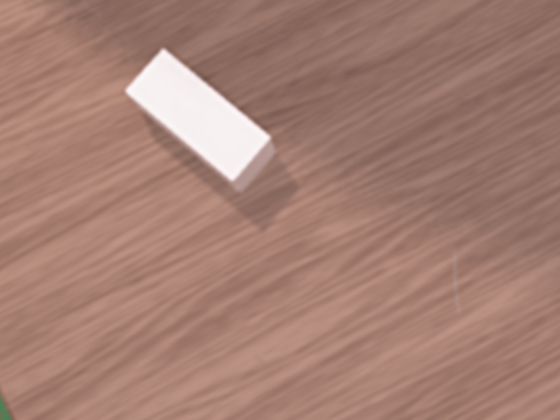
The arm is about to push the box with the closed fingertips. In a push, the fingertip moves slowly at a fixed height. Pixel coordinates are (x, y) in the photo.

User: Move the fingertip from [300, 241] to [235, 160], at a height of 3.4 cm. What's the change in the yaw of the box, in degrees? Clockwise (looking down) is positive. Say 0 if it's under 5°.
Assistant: 0
